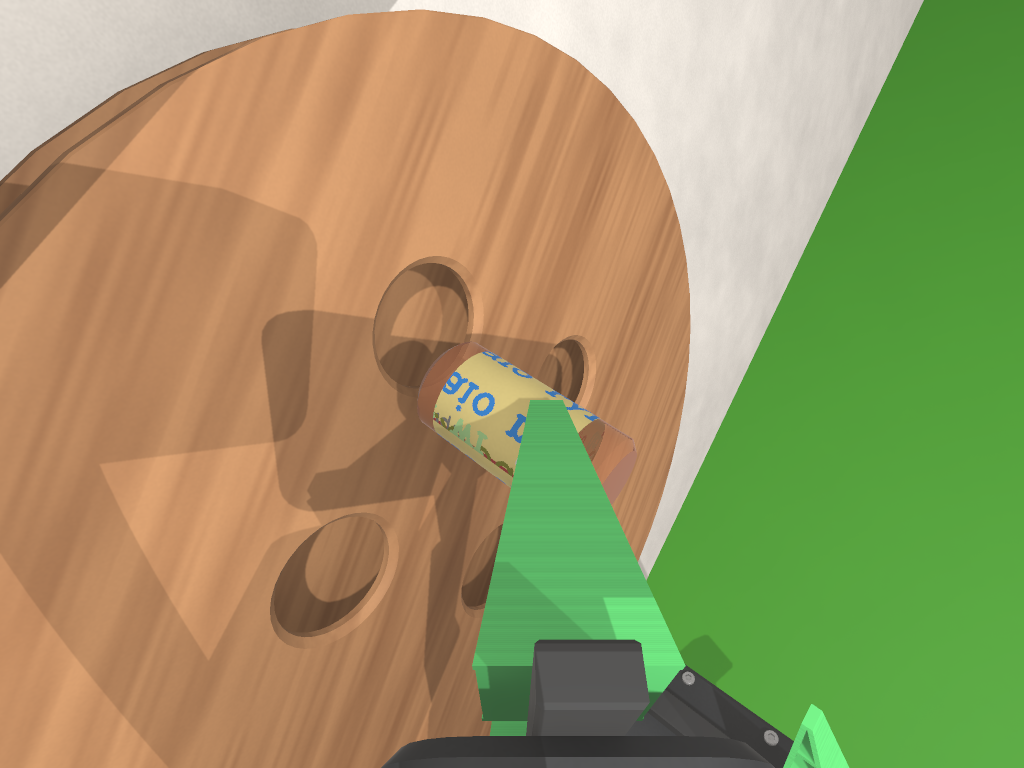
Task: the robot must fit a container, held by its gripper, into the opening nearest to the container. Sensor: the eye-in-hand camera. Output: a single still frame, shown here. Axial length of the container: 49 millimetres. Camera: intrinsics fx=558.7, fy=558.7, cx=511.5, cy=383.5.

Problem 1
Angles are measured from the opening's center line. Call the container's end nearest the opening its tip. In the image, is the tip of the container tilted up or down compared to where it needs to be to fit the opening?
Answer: up

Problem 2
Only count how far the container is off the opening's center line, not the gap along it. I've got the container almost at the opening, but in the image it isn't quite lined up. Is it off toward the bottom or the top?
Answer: bottom

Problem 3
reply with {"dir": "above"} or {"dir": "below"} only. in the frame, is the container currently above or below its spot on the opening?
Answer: {"dir": "below"}

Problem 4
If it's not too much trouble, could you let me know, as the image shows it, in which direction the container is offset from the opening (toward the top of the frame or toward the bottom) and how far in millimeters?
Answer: Toward the bottom of the frame, 11 mm

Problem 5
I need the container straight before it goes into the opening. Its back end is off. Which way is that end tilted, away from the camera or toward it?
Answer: Away from the camera.

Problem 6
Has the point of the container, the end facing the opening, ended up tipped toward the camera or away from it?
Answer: Toward the camera

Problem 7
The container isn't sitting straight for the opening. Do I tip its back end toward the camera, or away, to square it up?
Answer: Toward
